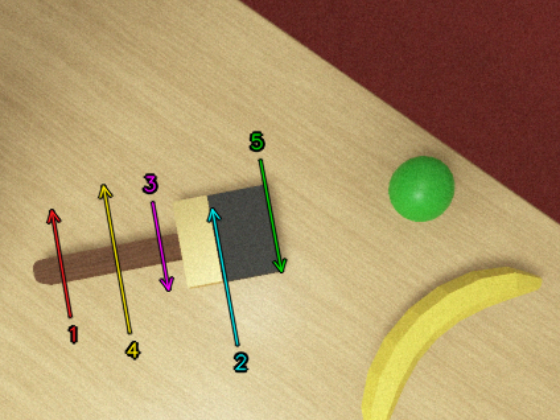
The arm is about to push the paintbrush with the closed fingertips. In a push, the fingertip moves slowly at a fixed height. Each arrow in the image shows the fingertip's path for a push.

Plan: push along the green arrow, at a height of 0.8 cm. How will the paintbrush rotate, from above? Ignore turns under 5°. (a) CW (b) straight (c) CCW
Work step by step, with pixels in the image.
The push goes from (260, 160) to (281, 271).
In the image, it goes mostly down.
The center of mass is at (187, 245).
The push's line passes right of the center of mass.
Pushing down, right of the center of mass, turns it clockwise.
Answer: a
